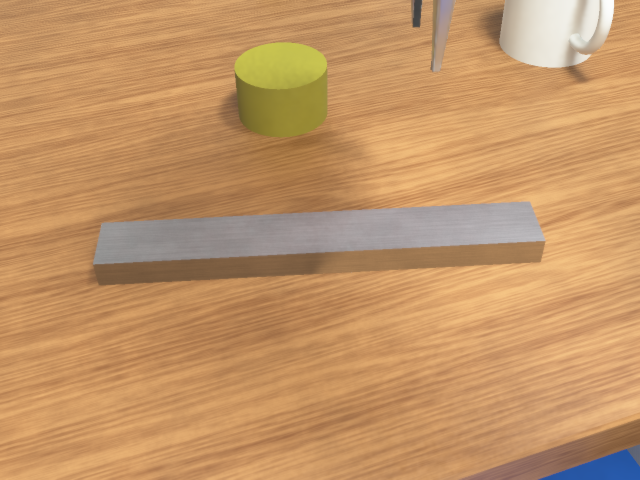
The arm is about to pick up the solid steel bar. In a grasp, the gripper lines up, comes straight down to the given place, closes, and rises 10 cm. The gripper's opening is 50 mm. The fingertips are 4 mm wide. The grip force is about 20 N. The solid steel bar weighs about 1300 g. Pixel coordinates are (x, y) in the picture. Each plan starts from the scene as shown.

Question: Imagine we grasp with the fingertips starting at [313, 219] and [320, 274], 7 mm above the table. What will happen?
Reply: It's held firmly, and lifts cleanly.

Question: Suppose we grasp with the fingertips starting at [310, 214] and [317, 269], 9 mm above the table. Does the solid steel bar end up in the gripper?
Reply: Yes

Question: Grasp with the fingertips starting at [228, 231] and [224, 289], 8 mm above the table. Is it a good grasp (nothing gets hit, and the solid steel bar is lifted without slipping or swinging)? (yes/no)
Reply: no

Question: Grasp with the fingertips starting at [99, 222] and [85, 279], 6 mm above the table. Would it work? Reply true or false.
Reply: false

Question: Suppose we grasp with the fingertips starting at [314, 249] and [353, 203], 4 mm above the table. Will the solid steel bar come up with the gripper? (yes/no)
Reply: no

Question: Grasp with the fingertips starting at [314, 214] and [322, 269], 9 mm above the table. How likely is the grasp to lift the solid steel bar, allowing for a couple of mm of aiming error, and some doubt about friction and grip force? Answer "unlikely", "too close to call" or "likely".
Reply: likely
